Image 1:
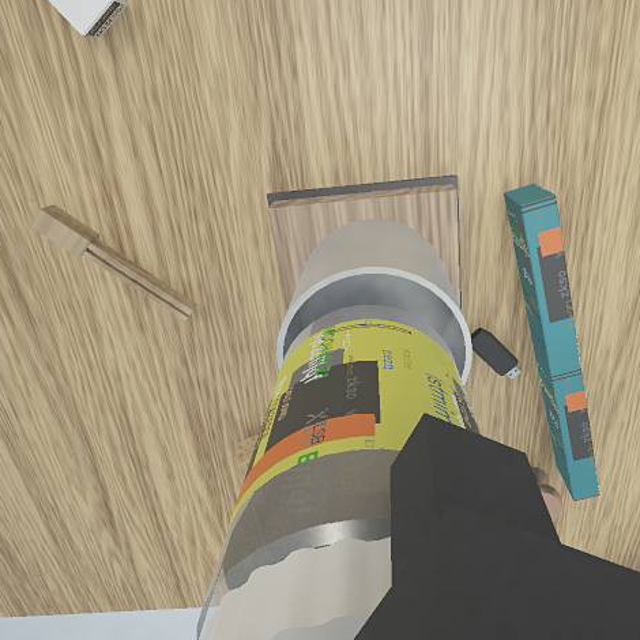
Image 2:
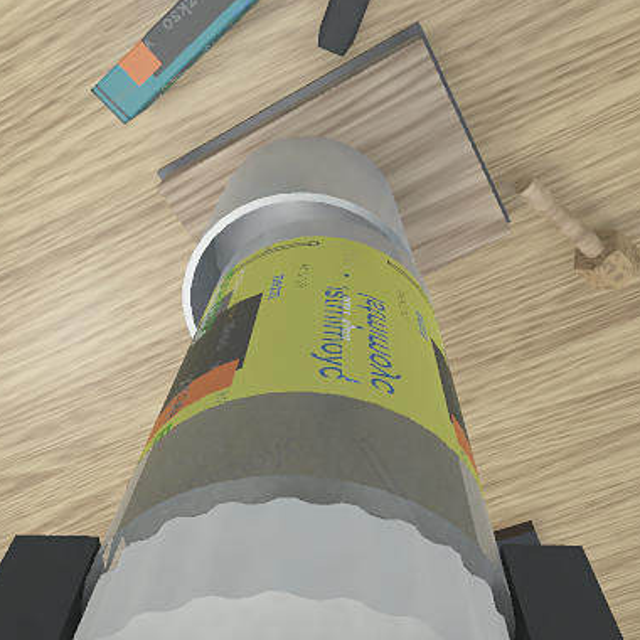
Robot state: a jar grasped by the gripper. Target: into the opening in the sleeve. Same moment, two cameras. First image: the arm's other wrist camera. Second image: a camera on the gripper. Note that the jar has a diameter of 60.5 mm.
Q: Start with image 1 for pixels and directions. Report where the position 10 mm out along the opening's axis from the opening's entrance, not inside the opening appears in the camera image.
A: (374,374)
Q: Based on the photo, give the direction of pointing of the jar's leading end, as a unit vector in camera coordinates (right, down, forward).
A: [-0.05, -0.41, 0.91]
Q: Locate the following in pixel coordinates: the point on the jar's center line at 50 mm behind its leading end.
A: (370,487)
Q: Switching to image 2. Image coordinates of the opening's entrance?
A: (302,306)
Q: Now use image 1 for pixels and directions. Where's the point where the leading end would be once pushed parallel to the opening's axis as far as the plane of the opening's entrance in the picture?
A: (369,372)
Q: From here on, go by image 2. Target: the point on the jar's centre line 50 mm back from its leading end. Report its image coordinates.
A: (312,443)
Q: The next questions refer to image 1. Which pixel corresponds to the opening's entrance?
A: (375,359)
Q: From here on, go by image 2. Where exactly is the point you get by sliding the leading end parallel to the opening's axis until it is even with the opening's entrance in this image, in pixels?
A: (322,305)
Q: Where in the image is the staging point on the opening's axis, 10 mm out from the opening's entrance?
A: (301,324)
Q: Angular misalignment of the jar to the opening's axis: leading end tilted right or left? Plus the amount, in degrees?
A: right, 2°
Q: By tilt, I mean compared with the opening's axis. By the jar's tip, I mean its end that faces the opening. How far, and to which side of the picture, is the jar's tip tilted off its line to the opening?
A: 2° to the right
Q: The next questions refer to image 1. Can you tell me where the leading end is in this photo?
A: (369,384)
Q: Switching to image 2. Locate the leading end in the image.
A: (322,318)
